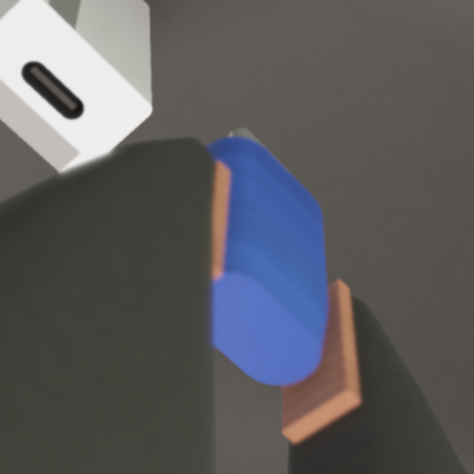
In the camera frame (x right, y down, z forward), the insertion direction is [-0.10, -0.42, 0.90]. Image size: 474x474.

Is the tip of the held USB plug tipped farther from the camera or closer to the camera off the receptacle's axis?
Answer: Closer

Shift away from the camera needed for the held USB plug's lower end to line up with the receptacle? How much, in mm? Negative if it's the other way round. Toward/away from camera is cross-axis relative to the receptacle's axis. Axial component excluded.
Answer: -0.6

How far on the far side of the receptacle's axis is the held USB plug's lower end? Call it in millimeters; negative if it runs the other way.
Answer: +0.6

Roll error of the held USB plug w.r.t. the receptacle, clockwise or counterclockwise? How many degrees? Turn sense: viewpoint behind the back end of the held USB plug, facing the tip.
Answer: 0 degrees

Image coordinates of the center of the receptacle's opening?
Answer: [53, 90]

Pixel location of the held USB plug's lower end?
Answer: [260, 157]

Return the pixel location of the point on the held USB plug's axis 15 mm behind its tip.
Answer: [257, 239]

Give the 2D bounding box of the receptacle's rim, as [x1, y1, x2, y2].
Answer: [20, 60, 85, 120]

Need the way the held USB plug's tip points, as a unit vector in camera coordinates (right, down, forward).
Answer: [0.02, -0.50, 0.86]

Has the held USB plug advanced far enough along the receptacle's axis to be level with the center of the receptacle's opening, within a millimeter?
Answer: No

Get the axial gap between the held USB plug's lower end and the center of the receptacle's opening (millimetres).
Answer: 18.7

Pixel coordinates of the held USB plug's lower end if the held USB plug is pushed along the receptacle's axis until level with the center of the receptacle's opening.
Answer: [243, 93]

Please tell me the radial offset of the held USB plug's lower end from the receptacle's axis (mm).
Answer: 22.0
